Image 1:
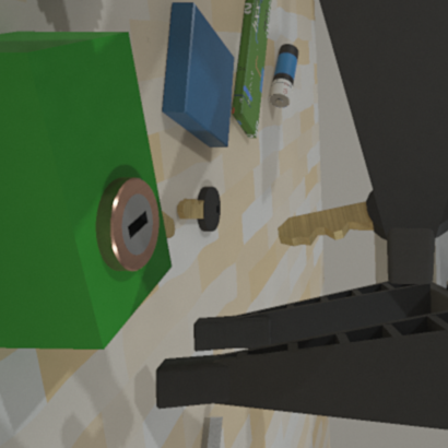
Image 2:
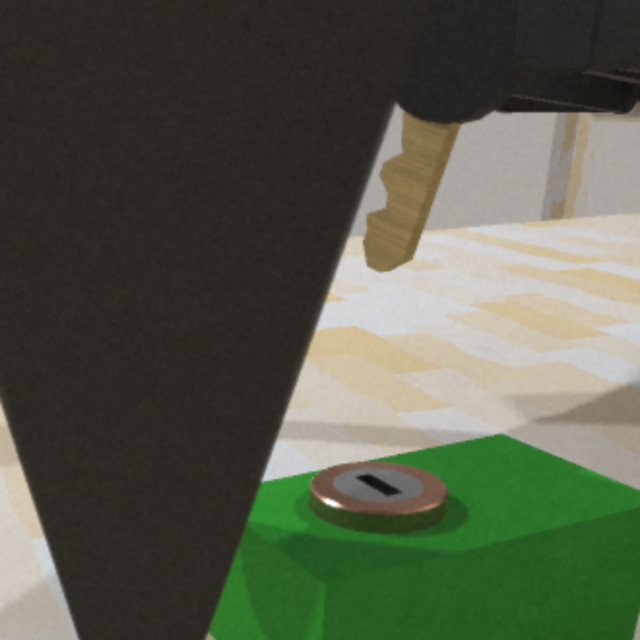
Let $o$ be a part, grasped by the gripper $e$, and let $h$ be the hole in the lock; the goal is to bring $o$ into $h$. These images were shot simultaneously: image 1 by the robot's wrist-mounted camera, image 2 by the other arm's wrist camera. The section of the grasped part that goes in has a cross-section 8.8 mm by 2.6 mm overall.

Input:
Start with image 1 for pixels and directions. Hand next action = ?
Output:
Tilt the part's tail end 13° toward the bottom of the picture and 8° toward the viewer, pivoting on its tip. Roll it 17° clockwise, as seen from its tail end. Move the part 2.3 mm toward the top of the picture and 2.2 mm away from the viewer. Then push it straight in.
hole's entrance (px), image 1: (138, 224)
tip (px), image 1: (279, 235)
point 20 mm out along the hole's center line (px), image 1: (220, 225)
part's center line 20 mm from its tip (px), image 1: (362, 218)
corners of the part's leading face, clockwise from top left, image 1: (277, 228), (279, 236), (280, 243), (278, 235)
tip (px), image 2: (378, 268)
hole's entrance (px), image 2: (378, 484)
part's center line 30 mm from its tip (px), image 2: (451, 53)
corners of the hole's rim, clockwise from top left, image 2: (353, 477), (369, 473), (404, 492), (387, 496)
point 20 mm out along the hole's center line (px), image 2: (388, 367)
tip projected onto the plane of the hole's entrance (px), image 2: (361, 480)
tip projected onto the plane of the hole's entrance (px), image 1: (133, 234)
